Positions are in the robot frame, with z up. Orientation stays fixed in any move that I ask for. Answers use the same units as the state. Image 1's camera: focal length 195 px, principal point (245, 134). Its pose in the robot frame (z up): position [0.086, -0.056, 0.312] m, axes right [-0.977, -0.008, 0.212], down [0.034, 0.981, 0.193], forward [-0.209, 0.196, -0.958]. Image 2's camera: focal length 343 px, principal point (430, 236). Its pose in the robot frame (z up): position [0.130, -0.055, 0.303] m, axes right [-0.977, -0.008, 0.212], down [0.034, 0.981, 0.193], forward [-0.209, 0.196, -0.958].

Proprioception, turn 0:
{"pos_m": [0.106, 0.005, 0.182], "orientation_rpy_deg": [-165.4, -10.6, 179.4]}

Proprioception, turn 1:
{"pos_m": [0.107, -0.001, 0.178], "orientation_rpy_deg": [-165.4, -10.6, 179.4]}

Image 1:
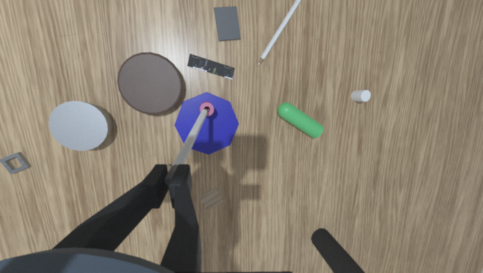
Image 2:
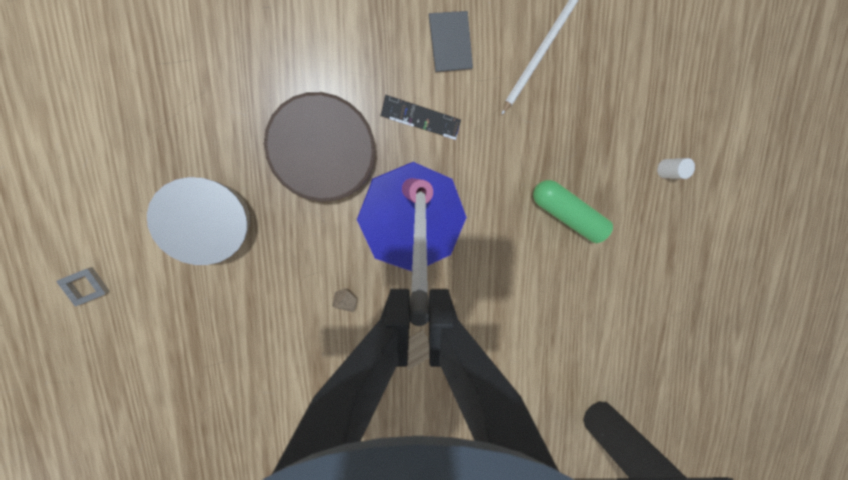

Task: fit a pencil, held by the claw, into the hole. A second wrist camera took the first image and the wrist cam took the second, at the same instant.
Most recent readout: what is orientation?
[-165.4, -10.6, 179.4]
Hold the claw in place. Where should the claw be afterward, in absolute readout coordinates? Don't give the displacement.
[0.107, -0.001, 0.178]
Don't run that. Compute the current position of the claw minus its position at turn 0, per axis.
[0.001, -0.006, -0.004]
